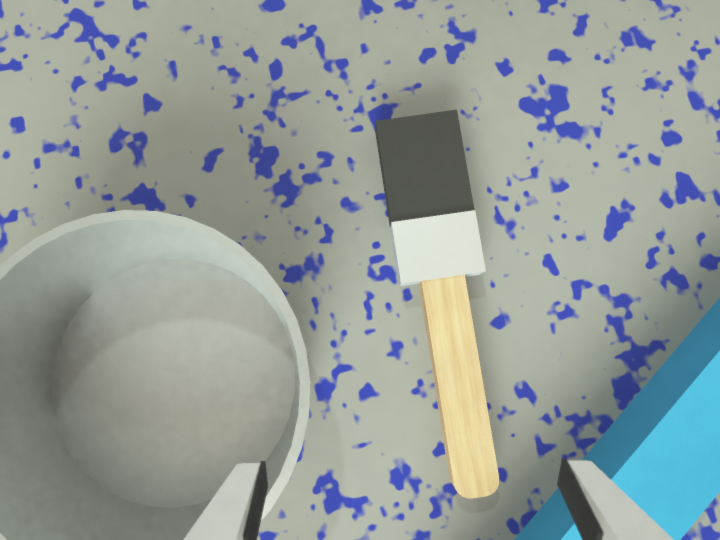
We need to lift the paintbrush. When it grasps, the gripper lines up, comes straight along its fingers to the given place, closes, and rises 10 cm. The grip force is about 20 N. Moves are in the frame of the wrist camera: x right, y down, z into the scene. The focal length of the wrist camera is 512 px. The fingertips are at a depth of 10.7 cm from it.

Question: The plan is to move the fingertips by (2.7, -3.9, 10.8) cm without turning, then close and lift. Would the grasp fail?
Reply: No.
